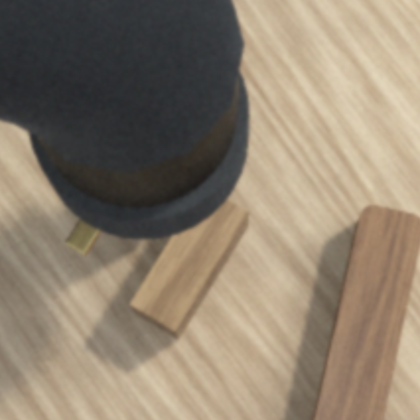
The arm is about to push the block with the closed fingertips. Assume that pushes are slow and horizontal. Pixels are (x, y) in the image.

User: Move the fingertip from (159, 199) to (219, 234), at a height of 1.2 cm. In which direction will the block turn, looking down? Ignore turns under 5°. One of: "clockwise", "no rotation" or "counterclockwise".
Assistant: clockwise

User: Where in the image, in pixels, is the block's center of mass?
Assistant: (190, 264)

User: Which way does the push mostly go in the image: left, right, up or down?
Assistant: right
